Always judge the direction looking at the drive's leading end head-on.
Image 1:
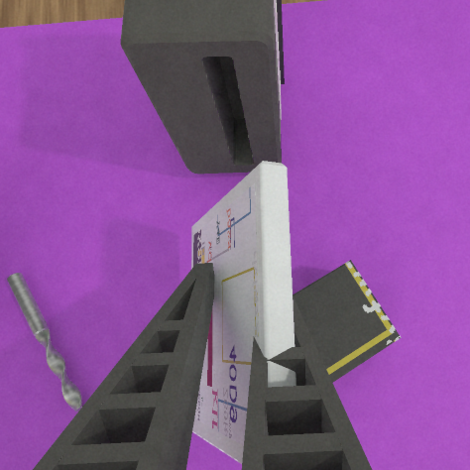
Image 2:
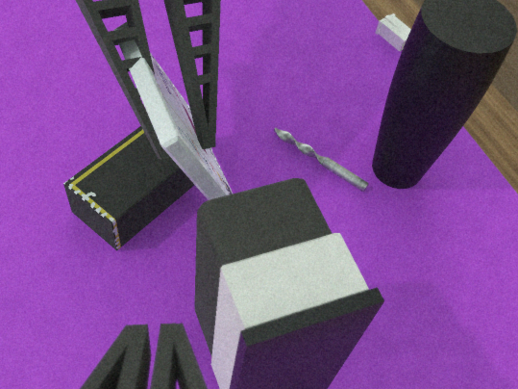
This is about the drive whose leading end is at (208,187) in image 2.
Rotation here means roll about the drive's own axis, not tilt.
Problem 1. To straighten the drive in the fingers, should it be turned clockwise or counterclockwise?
Clockwise

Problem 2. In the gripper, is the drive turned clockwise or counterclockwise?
Counterclockwise
